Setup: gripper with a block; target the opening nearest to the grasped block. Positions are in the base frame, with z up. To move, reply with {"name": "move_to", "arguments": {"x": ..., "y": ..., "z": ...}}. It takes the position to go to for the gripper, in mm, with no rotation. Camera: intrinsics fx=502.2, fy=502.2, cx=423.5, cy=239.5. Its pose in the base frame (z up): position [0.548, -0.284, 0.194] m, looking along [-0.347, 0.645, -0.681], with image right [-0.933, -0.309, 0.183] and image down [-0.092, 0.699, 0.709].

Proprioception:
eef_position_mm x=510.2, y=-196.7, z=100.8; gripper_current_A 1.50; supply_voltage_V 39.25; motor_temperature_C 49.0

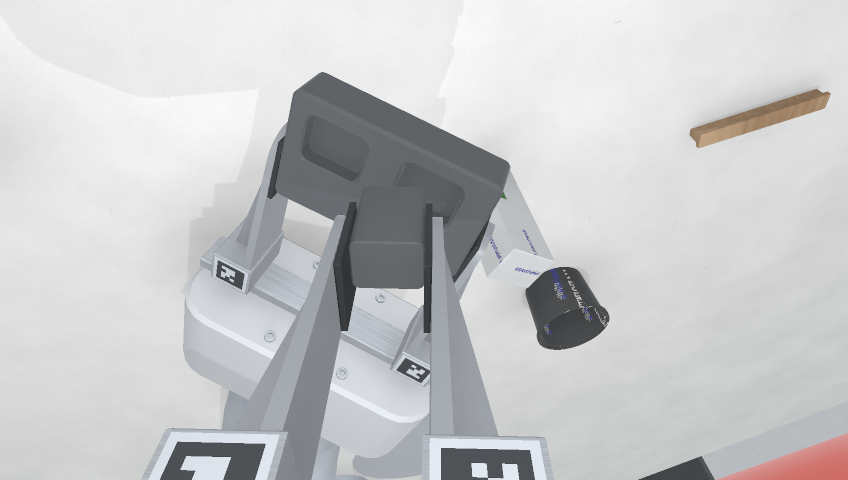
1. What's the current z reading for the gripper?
100.8 mm
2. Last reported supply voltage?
39.25 V
